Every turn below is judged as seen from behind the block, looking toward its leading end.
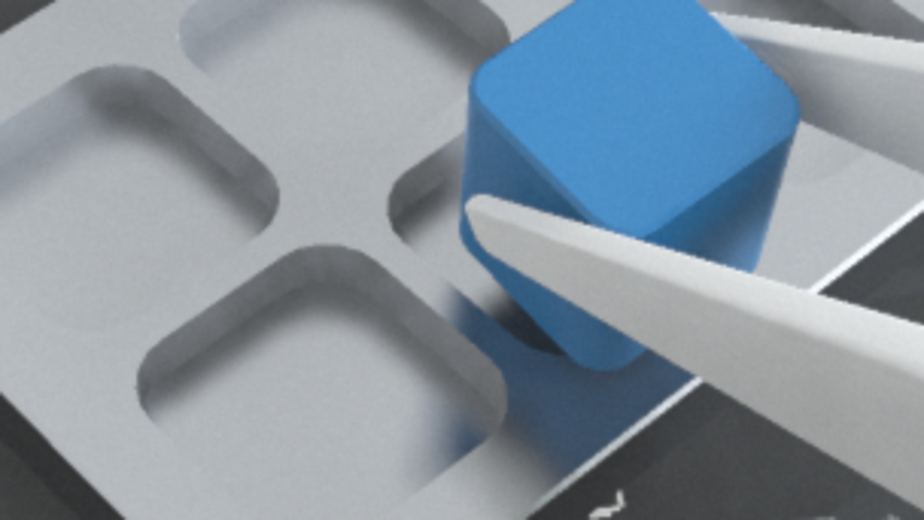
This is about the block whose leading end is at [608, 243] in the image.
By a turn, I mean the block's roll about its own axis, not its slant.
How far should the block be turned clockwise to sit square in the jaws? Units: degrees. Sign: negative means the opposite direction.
-10.6
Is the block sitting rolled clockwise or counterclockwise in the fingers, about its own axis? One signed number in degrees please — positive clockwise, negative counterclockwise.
10.6
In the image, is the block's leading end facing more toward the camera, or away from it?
Away
